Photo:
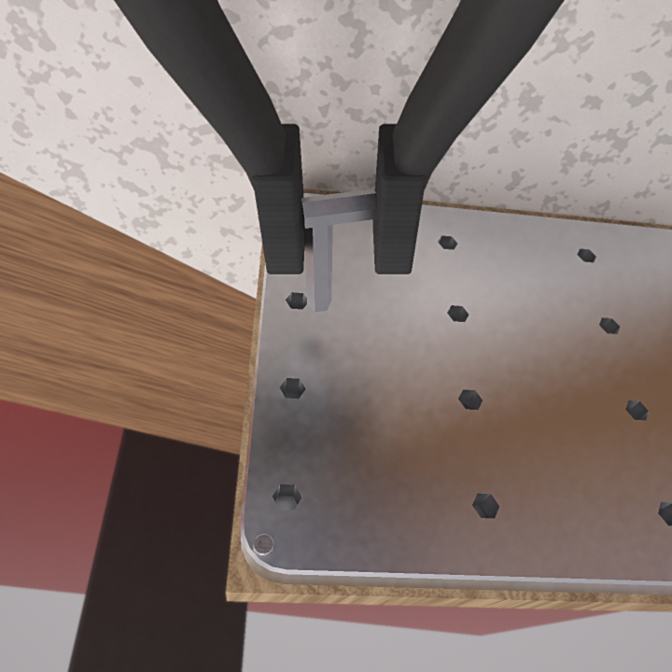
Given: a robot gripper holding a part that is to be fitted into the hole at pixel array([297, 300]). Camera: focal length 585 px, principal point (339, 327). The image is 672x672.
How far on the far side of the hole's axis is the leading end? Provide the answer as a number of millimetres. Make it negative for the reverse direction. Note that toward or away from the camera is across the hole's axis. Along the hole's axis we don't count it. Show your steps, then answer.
Leading end at (319, 303), hole at (297, 300)
Gap along the axis ≈ 11.0 mm
Pushed straight in, it lands at (315, 327)
Its miss has a component of 23.4 px closer to the camera
Scale that way ≈ 2.85 px/mm
Offset = 23.4 / 2.85 = 8.2 mm
Final answer: -8.2

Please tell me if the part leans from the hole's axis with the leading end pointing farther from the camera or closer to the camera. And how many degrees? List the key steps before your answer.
Leading end at (319, 303)
30 mm back along its center line: (318, 228)
If it were straight, that would be at (333, 221)
The difference has a component of 8.2 px closer to the camera
At about 3.24 px/mm, that's 8.2 / 3.24 = 2.5 mm
Its back end leans asin(2.5 / 30) = 5° that way, so its leading end points farther from the camera
Final answer: Farther, 5 degrees

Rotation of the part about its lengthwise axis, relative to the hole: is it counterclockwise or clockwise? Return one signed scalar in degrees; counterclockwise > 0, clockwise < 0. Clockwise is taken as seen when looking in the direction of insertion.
11

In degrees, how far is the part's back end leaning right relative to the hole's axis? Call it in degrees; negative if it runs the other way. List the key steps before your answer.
Leading end at (319, 303)
30 mm back along its center line: (318, 228)
If it were straight, that would be at (333, 221)
The difference has a component of 14.1 px left
At about 4.55 px/mm, that's 14.1 / 4.55 = 3.1 mm
Its back end leans asin(3.1 / 30) = 6° that way, so its leading end points right
Final answer: -6
